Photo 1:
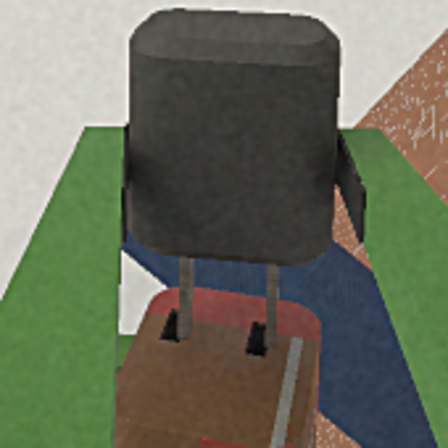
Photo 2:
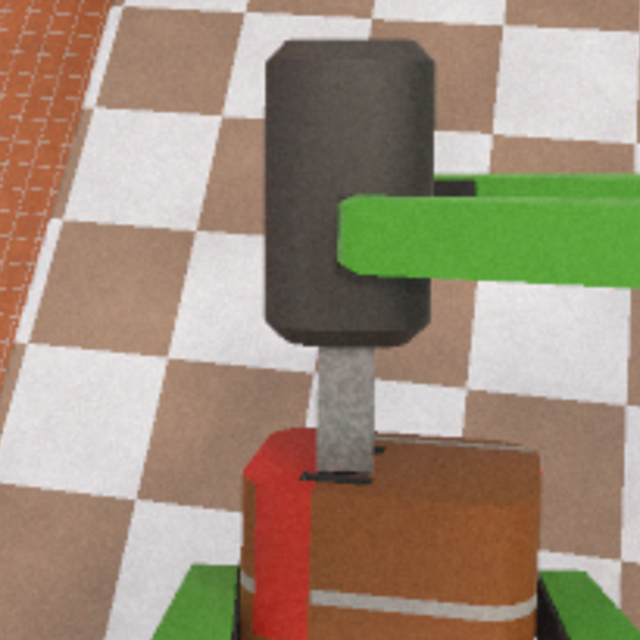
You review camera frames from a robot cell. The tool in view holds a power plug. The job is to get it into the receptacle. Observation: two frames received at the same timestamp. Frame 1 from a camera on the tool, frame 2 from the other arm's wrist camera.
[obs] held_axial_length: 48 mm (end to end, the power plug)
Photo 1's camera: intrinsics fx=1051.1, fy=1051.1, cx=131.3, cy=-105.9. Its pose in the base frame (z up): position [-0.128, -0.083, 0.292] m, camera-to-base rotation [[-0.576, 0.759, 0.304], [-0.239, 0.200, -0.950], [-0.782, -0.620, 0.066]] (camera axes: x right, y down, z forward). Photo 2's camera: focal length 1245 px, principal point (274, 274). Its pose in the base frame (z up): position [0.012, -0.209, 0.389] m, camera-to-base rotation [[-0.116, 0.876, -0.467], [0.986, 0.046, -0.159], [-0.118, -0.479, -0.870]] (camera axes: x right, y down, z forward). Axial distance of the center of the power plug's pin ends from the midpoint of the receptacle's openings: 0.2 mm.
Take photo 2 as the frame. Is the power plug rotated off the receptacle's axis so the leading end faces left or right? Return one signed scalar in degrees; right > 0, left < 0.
1

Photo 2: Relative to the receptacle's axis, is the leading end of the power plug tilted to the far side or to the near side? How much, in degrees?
0°

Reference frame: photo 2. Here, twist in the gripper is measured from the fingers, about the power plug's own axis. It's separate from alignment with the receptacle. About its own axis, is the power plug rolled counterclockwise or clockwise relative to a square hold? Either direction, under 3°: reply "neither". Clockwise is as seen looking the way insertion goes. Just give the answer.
clockwise

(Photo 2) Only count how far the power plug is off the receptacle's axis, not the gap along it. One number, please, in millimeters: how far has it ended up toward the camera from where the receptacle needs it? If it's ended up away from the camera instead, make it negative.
-1.6 mm

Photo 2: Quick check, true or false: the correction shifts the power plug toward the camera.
True

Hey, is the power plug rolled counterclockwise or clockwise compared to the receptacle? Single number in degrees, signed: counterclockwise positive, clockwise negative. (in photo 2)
6

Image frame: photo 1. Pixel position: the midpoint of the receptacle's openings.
(217, 331)

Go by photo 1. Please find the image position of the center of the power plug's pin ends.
(227, 332)

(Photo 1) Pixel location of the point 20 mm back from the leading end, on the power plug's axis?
(230, 208)

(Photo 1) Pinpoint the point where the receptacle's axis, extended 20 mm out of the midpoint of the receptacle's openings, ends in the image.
(219, 209)

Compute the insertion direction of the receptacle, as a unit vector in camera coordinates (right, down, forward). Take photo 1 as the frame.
[0.00, 0.98, 0.21]

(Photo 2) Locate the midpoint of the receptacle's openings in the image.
(344, 462)

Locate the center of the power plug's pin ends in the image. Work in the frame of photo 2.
(346, 457)

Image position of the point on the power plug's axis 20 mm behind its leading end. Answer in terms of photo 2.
(348, 289)

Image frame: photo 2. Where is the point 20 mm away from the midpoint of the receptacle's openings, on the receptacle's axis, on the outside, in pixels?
(349, 293)

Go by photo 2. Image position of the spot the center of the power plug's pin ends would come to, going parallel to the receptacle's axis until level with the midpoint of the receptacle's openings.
(346, 458)

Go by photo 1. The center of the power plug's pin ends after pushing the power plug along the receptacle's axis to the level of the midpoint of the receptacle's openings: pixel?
(227, 333)

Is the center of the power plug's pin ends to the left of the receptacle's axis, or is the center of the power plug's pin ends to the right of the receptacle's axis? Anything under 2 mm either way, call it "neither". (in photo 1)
neither

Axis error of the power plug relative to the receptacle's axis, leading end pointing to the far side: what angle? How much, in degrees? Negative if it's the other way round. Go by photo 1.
-1
